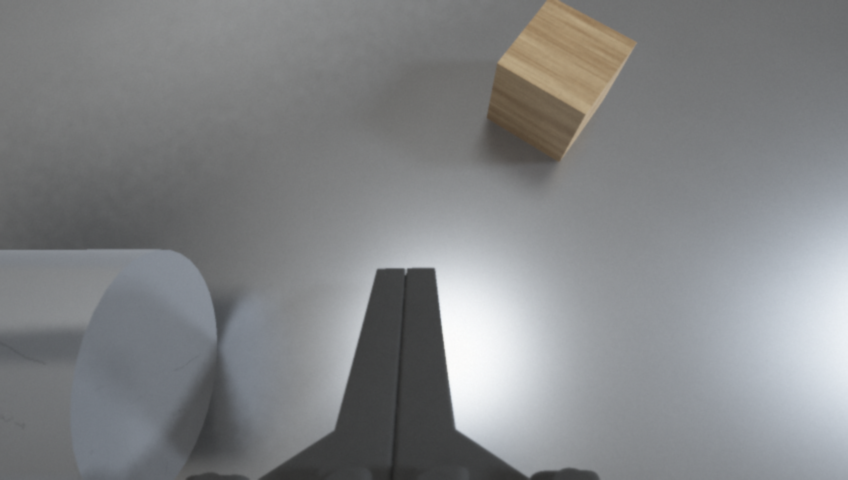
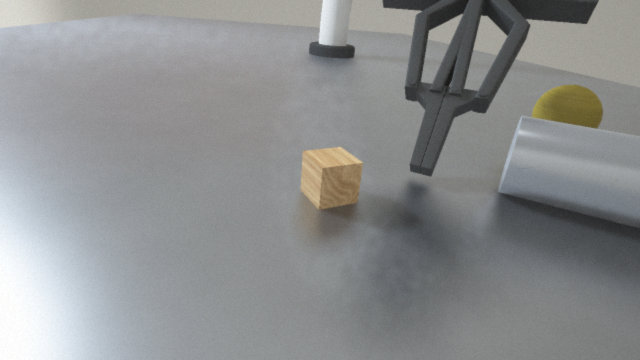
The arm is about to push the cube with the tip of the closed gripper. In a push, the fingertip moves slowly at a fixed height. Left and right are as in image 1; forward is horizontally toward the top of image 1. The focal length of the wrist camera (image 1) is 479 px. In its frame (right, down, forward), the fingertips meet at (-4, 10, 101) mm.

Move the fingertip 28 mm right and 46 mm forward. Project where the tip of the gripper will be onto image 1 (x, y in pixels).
(525, 98)

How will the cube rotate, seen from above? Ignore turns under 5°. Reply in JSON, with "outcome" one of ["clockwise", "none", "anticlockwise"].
{"outcome": "clockwise"}

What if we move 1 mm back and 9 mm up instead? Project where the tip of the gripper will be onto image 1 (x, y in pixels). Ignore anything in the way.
(404, 286)

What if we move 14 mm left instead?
(338, 289)

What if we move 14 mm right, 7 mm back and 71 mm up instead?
(561, 173)
